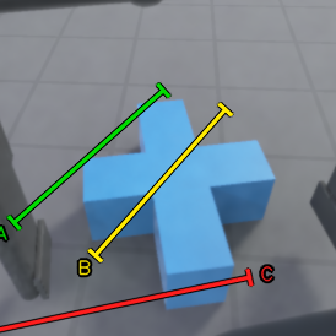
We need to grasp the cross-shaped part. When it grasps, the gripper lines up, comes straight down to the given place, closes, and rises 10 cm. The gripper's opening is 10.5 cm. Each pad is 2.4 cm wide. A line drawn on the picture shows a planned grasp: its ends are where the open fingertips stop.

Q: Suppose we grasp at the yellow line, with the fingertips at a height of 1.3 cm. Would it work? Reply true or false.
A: true
